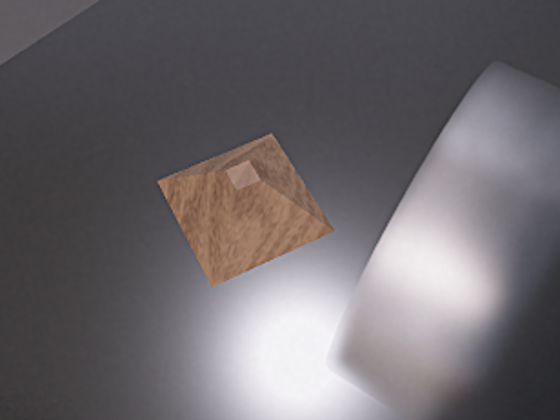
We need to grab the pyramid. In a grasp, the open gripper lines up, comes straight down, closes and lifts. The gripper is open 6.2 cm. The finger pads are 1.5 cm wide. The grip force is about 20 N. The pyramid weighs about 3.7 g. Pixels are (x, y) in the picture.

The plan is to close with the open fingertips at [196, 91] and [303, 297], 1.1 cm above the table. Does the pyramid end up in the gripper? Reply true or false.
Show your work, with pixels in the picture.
Way in: clear.
The fingers overlap it by 0.3 cm from their tips.
They meet a corner or a slope.
That's too steep for friction to hold.
Answer: false
